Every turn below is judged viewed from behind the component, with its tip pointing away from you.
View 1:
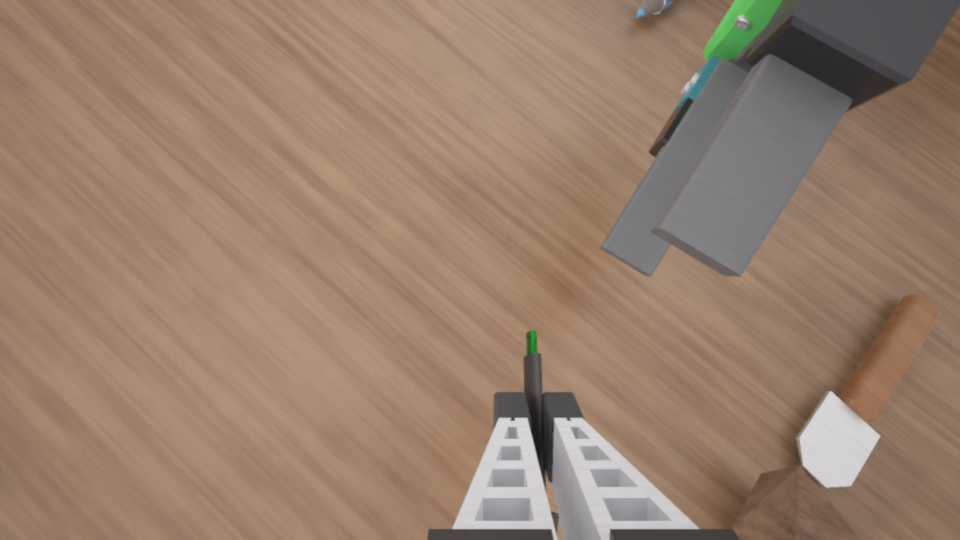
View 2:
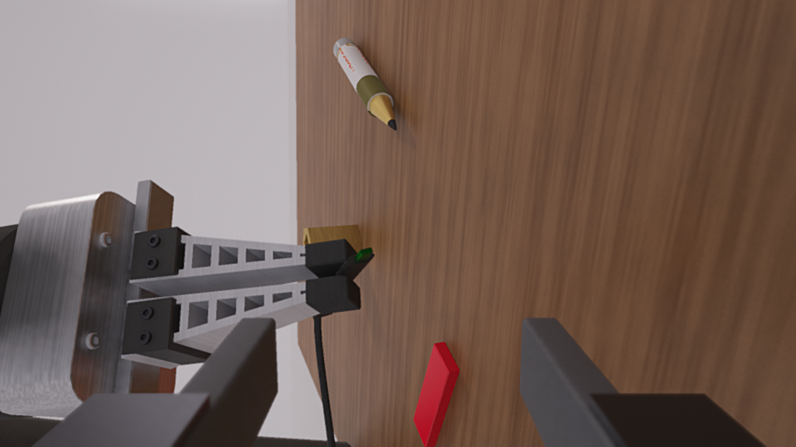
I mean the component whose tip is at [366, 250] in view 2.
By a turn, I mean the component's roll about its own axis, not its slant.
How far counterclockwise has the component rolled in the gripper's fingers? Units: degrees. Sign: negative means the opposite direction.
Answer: -16
